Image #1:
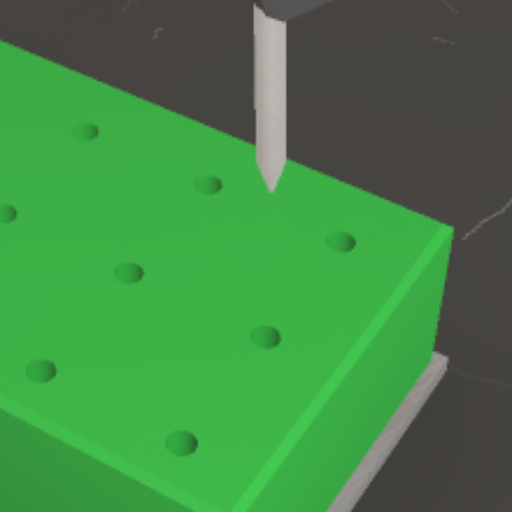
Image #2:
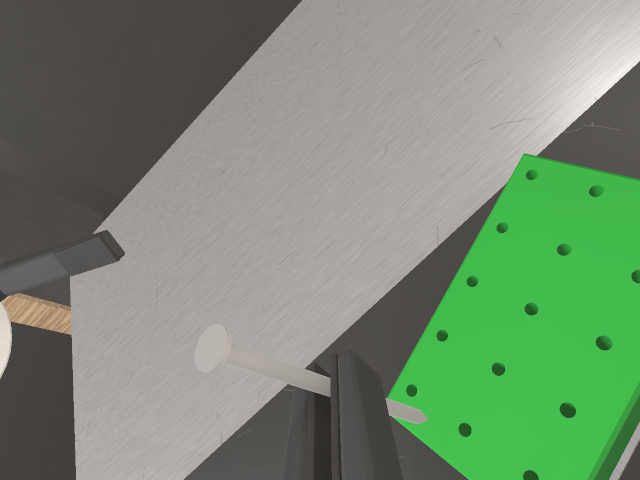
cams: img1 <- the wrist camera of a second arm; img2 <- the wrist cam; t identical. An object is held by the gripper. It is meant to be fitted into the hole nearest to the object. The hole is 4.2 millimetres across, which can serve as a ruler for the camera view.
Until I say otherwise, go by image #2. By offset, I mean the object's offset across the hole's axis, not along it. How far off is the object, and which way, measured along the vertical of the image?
0.7 mm toward the top

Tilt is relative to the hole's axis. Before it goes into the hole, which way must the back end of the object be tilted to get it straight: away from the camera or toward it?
The back end must be tilted 3.1° toward the camera.

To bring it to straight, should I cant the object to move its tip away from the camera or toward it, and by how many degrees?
Tip away from the camera, 3.1°

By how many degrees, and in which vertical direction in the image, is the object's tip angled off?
3.4° down

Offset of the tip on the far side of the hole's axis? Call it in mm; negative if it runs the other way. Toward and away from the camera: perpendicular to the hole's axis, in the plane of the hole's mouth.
0.4
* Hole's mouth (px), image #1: (265, 336)
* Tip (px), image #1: (271, 190)
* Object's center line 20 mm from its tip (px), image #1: (270, 70)
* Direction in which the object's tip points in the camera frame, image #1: [0.11, 0.73, 0.67]
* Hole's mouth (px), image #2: (465, 429)
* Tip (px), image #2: (427, 419)
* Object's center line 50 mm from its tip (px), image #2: (308, 380)
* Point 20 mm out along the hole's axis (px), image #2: (438, 424)
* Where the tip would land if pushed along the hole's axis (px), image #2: (463, 427)
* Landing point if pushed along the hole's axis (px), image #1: (259, 338)

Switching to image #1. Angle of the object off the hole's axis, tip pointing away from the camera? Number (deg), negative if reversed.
3.1

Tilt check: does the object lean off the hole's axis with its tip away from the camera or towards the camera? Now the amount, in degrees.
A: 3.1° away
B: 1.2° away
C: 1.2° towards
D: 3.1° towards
A
